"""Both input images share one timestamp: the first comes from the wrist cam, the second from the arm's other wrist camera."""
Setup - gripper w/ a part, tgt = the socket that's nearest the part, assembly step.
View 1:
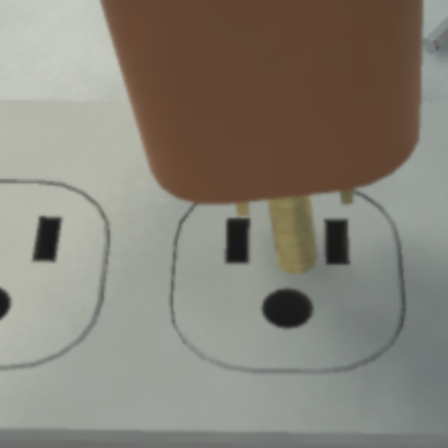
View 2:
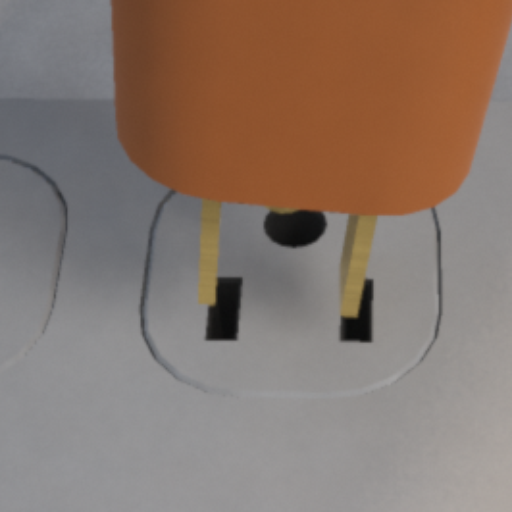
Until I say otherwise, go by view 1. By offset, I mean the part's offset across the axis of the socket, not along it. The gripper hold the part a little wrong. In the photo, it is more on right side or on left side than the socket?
Right side

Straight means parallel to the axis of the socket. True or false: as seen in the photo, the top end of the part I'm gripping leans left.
True

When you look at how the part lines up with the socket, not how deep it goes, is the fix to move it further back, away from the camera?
No

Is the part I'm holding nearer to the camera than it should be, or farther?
It's farther than it should be.

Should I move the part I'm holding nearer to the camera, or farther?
I should move it nearer.
